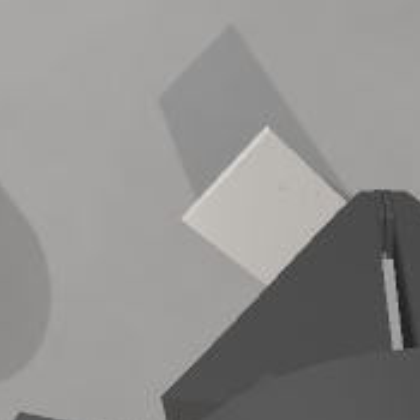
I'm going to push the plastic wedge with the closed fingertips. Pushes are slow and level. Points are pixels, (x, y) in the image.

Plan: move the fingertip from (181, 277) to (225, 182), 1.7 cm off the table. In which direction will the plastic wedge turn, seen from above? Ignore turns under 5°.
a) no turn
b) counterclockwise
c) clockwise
c
